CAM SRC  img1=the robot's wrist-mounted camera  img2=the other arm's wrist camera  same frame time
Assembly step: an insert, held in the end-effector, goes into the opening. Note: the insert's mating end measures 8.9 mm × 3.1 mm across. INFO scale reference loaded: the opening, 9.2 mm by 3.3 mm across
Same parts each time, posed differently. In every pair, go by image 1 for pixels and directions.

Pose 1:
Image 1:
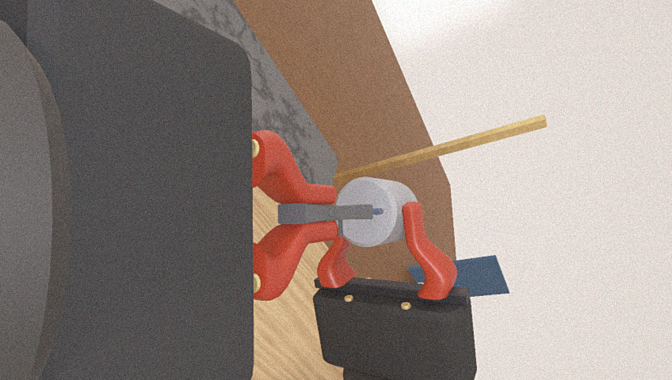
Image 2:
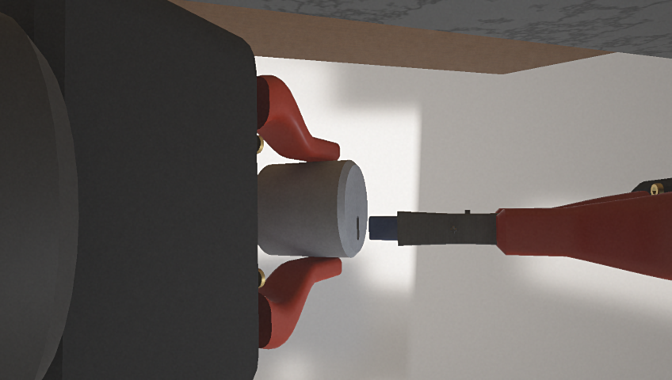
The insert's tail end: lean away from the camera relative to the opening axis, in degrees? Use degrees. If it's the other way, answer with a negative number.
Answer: 0
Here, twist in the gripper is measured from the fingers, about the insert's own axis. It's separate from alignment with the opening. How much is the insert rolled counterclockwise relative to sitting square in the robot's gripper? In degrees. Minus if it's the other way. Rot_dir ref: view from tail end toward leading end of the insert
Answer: 0

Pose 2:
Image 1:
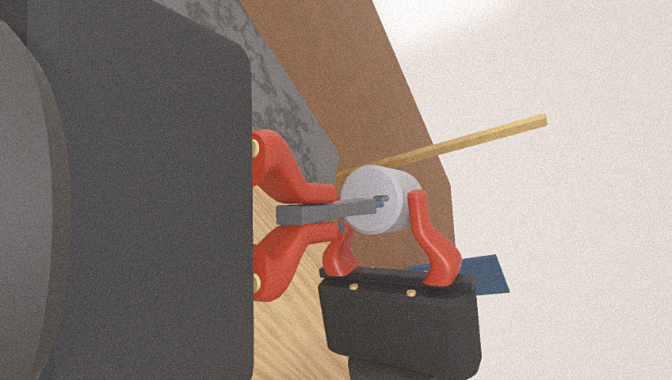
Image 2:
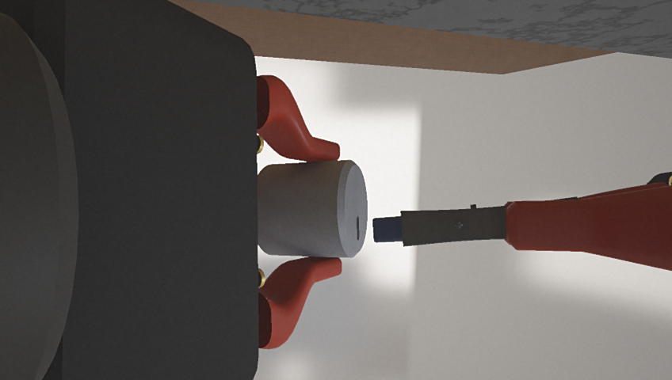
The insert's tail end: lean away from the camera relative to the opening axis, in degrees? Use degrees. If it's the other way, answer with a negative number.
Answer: 4
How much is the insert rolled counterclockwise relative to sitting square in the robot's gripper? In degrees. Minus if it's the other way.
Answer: -3

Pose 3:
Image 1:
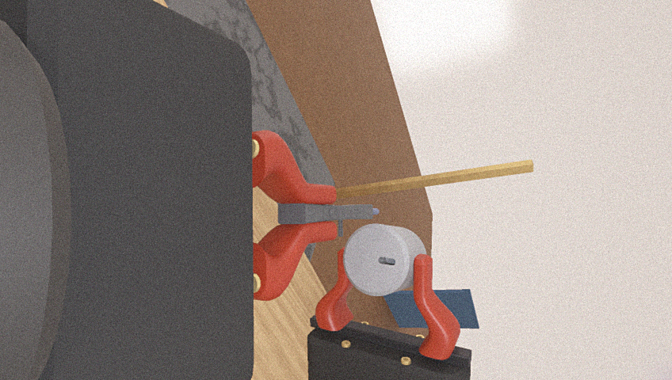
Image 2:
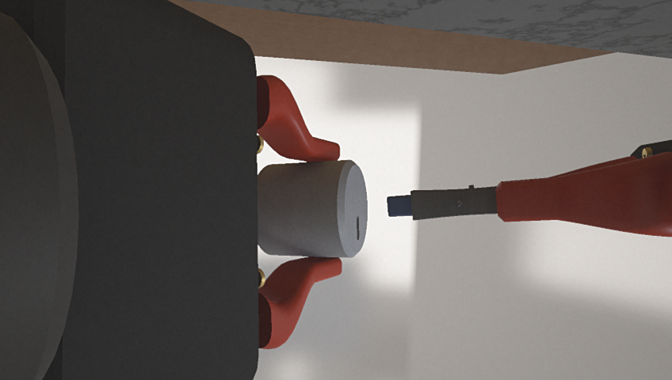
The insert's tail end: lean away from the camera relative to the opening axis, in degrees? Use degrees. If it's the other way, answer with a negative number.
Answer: 3
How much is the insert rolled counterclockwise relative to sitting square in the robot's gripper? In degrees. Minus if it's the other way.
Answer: 0

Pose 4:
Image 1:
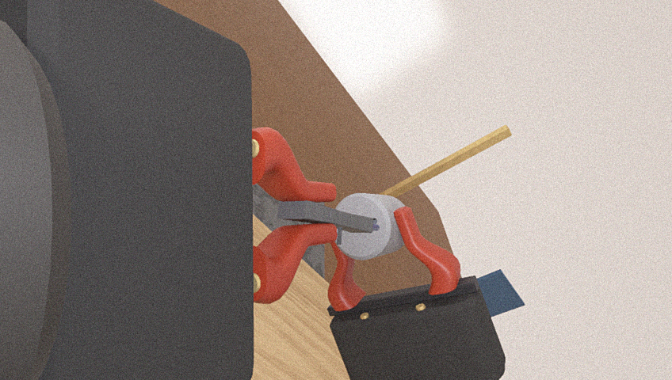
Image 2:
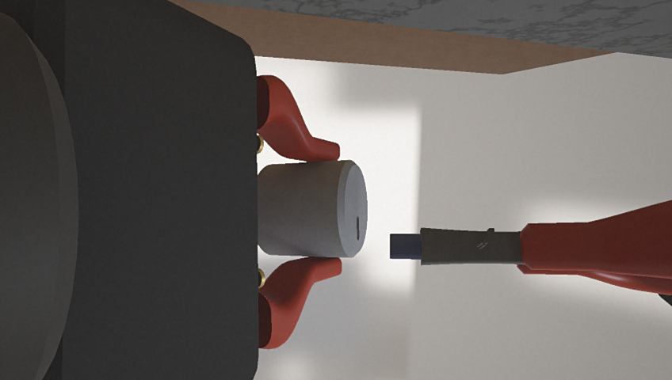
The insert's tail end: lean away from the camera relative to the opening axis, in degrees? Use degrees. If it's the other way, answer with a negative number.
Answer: 1
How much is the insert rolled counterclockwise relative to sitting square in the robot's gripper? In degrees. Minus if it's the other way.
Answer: 0

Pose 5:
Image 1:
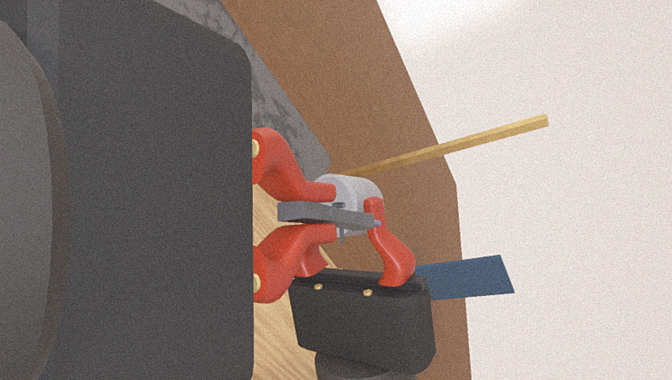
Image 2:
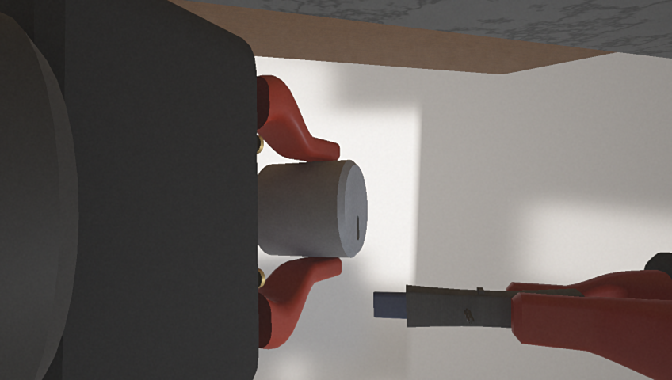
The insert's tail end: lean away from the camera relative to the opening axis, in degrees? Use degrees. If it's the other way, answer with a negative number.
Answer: 0
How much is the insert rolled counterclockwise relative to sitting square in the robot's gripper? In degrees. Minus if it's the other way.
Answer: 7

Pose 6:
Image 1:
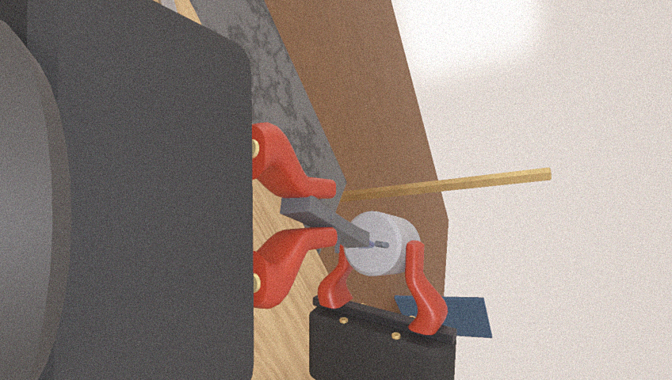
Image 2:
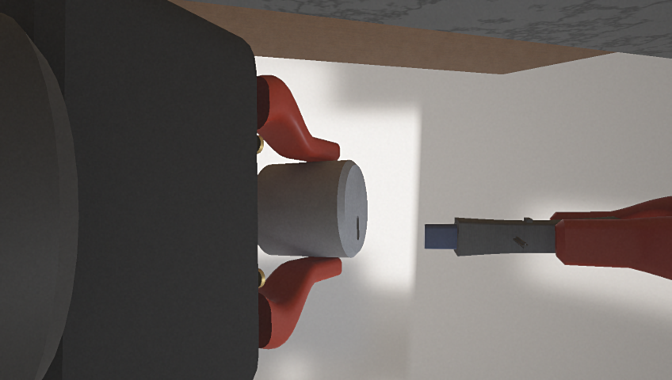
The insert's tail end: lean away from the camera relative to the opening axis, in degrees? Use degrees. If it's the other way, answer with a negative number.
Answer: -1
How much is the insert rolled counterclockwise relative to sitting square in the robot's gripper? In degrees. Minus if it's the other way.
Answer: 5
